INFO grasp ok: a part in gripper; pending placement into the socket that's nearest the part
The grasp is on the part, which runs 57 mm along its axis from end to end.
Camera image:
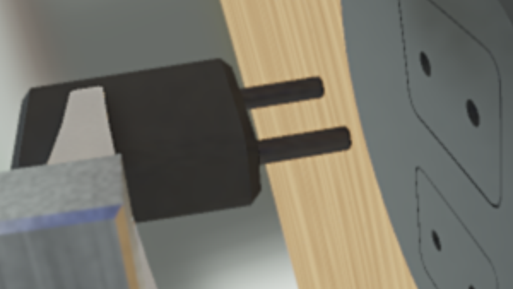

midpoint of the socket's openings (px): [448, 87]
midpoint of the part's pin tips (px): [335, 110]
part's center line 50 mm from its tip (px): [58, 154]
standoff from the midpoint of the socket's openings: 20.7 mm
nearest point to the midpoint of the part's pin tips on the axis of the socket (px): [343, 122]

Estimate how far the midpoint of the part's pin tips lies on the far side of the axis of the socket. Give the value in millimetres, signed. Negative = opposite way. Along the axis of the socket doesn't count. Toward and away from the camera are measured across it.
3.2

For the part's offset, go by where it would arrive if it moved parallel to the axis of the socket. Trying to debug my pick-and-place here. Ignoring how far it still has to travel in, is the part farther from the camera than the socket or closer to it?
Farther

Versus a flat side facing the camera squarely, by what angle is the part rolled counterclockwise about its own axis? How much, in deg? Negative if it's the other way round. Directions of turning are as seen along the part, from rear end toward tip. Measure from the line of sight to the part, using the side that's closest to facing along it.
-31

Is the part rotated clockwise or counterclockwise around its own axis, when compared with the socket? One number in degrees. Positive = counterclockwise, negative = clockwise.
2

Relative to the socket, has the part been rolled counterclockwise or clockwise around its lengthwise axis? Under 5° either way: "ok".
ok

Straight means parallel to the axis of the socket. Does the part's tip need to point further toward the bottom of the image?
No

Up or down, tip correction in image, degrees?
Up 8°
